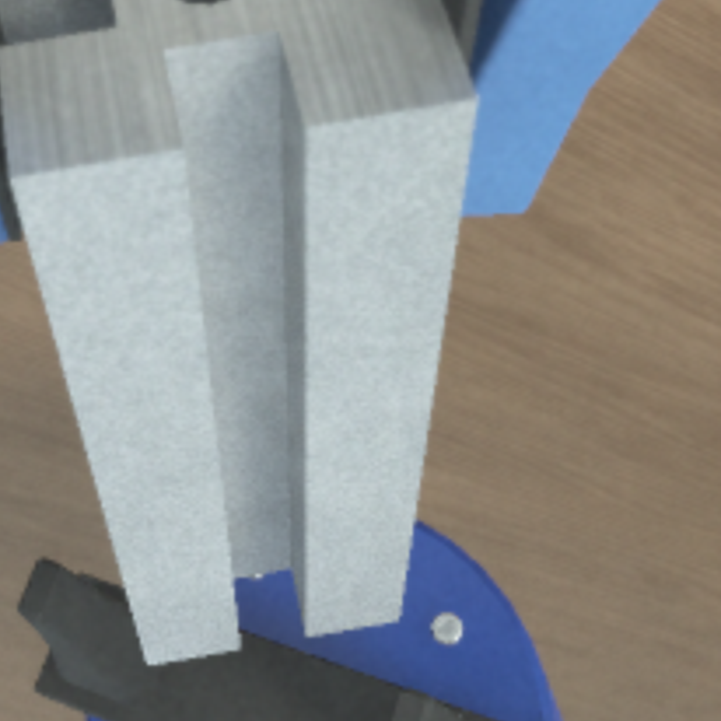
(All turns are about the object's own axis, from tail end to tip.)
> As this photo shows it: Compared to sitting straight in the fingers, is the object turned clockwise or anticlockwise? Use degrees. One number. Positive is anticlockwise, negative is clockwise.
7
